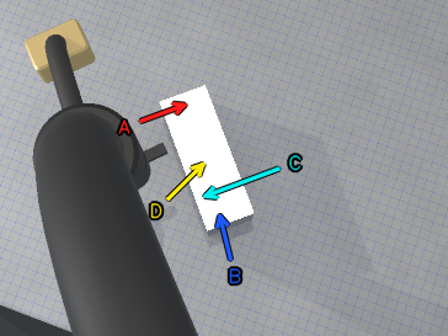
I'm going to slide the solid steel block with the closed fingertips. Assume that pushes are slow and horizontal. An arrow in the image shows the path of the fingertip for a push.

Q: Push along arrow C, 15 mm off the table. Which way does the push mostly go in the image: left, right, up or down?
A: left

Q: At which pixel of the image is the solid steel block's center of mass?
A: (206, 162)

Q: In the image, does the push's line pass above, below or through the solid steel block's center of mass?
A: Below it

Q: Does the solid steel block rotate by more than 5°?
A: Yes.
